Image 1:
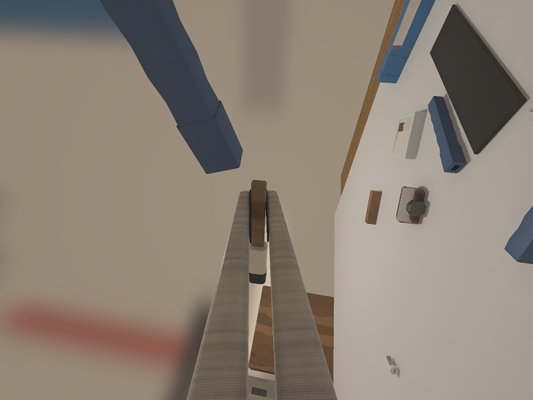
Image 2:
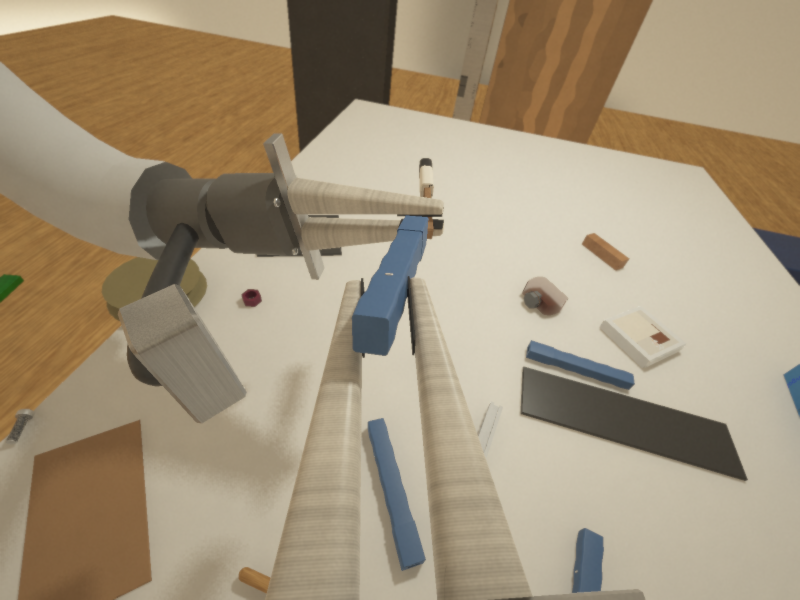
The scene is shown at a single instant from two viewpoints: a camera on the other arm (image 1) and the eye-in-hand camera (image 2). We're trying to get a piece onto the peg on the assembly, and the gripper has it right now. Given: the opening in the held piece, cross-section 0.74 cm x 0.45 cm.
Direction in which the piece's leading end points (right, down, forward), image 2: [0.17, -0.47, 0.87]
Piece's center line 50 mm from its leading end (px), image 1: (146, 14)
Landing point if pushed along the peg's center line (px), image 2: (415, 214)

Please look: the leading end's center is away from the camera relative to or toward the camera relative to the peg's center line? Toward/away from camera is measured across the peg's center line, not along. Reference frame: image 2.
Toward

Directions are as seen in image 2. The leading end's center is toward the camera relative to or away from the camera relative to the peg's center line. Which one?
Toward
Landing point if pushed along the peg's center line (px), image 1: (227, 190)
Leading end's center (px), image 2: (415, 230)

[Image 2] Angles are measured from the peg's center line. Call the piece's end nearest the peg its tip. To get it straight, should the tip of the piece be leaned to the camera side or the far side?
Lean it 18° to the camera side.

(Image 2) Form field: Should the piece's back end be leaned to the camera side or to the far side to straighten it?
The back end should be leaned 18° to the far side.
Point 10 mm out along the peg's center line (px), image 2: (429, 246)
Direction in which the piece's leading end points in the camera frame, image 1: [0.28, 0.64, 0.71]
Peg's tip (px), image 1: (259, 181)
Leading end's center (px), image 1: (225, 161)
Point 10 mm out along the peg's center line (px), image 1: (259, 163)
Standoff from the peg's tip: 14.3 mm
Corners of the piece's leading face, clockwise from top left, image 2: (405, 215), (428, 217), (426, 245), (403, 243)
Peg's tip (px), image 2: (429, 235)

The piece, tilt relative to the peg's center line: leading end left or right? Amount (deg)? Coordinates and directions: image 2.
Right, 7 degrees

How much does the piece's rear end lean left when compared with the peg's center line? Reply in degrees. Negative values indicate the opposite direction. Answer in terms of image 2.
7

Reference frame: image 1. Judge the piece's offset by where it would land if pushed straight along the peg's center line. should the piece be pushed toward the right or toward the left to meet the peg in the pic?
toward the right

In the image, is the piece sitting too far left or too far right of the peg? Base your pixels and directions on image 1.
Left
